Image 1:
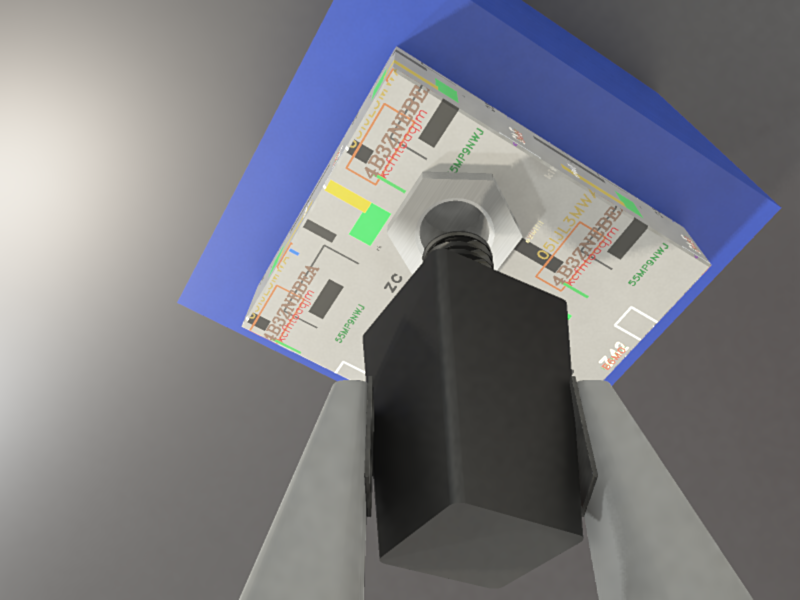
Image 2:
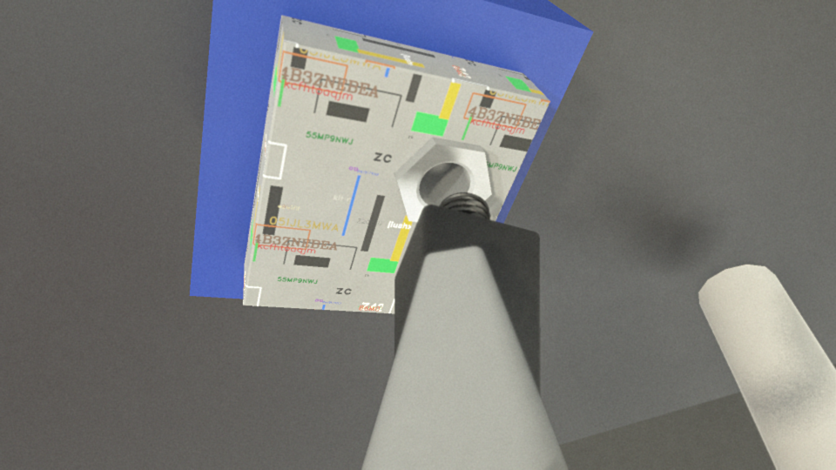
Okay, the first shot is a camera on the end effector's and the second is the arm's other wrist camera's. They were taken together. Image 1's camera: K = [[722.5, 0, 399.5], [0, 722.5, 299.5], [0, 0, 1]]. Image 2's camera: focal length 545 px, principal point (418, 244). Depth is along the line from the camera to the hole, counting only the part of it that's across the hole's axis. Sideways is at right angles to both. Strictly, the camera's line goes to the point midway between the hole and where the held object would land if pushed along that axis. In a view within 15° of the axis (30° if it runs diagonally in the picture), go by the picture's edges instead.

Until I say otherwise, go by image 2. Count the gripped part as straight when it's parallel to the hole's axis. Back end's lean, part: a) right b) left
b

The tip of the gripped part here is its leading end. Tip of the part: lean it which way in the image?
Left

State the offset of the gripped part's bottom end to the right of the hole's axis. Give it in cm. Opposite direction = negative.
0.17

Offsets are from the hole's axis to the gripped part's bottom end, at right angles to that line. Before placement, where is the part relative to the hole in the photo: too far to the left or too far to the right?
It's too far to the right.
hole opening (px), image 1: (454, 235)
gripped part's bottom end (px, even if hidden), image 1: (457, 255)
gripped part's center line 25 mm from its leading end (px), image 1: (463, 340)
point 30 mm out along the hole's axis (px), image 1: (459, 297)
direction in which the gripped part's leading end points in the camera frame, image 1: [0.00, -0.73, 0.68]
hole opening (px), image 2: (445, 187)
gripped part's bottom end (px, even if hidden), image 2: (463, 211)
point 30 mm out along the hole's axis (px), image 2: (473, 246)
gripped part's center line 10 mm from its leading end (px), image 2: (463, 234)
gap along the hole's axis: 1.42 cm
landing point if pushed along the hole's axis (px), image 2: (451, 186)
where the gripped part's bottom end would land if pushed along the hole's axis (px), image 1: (454, 228)
